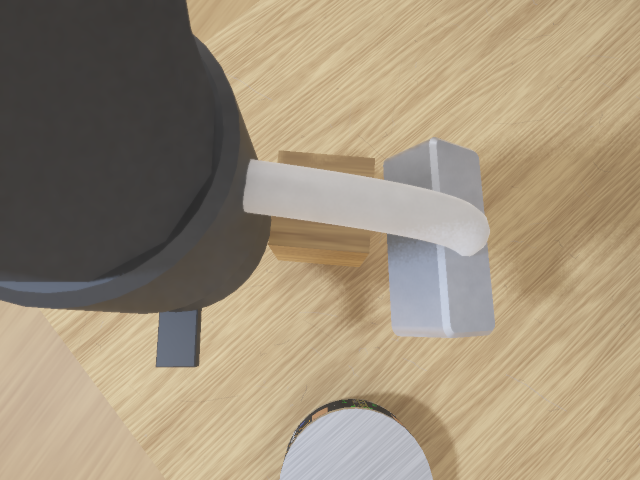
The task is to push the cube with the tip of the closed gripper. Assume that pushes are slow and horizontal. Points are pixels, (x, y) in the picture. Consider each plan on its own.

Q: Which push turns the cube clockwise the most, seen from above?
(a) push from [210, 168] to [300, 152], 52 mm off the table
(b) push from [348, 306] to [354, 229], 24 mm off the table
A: (a)
